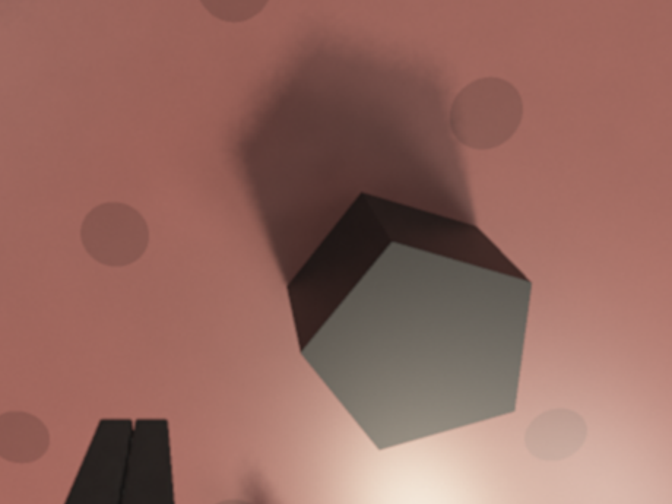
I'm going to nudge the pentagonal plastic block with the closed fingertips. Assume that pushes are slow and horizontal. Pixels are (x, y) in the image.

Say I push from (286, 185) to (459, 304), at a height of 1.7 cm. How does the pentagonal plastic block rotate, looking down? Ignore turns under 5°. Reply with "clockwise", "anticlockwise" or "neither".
clockwise
